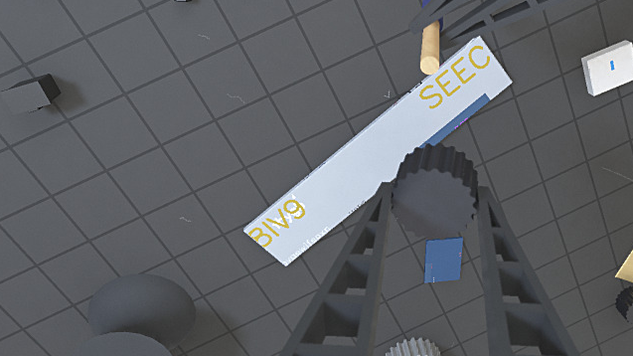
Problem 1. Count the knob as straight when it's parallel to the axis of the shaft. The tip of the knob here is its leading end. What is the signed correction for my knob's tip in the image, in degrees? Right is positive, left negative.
-6°
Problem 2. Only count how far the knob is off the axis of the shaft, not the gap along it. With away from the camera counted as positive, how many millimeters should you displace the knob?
-34.3 mm
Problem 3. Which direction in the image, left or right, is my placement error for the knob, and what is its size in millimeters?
Right, 3.1 mm
